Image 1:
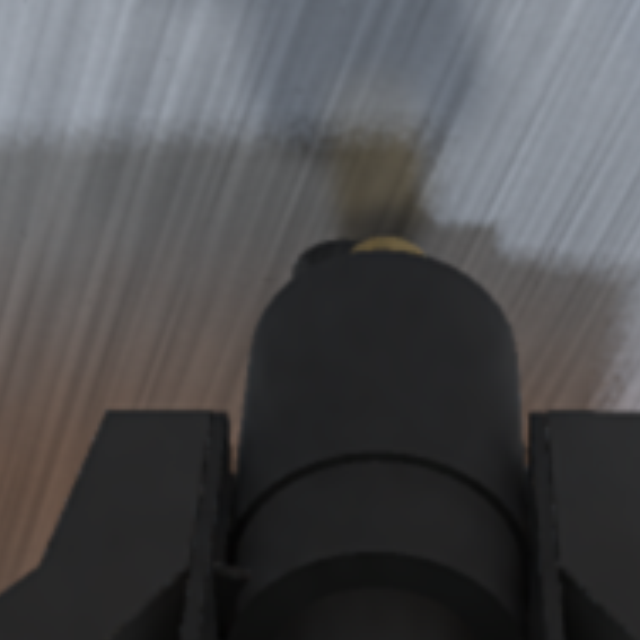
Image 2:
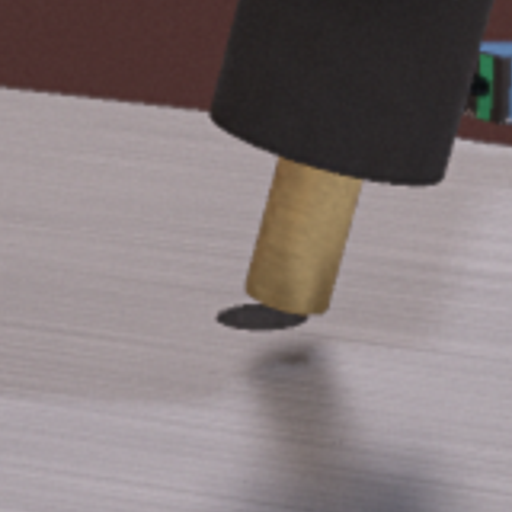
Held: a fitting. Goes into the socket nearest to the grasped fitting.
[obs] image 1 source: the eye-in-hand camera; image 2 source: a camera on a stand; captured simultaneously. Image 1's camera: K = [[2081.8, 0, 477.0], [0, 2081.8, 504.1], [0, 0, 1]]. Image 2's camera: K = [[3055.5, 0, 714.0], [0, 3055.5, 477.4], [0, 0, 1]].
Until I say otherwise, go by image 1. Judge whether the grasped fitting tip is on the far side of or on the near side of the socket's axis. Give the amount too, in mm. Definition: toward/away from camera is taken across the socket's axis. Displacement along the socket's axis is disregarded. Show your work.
Image 1: tip at (386,274), socket at (340,275)
Image 2: tip at (285,300), socket at (261,317)
Let g be the gap along the axis, d the offset away from image 1's camera, and s the offset to the right in image 1
s ≈ 3.7 mm
In image 1 it looks 0.1 mm out along the axis: 0.7 g + 0.71 d - 0.01 s = 0.1
In image 2 it looks 2.0 mm across the axis (right is positive): -0.99 d - 0.12 s = 2.0
Solving: g = 2.7 mm, d = -2.5 mm
So: Near side, 2.5 mm
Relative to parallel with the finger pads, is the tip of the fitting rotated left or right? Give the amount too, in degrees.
0 degrees
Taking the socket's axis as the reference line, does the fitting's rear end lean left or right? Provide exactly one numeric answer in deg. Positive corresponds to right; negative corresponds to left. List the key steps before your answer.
Tip at (386,274)
30 mm back along its center line: (380,490)
If it were straight, that would be at (403,567)
The difference has a component of 19.2 px left
At about 14.13 px/mm, that's 19.2 / 14.13 = 1.4 mm
Its rear end leans asin(1.4 / 30) = 3° that way, so its tip points right
So: -3
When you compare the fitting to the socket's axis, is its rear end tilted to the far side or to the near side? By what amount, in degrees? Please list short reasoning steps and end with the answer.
If it were straight, the fitting would be seen about 45° from end-on
It's seen about 30° from end-on
Its rear end leans 45 - 30 = 15° to the near side, so its tip points to the far side
So: Near side, 15 degrees
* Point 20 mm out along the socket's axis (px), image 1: (347,459)
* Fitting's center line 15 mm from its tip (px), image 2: (330,134)
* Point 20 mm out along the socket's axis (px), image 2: (258,90)
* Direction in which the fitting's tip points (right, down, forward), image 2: [-0.29, 0.92, 0.27]
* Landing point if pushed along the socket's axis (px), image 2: (285,330)
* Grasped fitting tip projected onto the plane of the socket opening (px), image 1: (385,252)
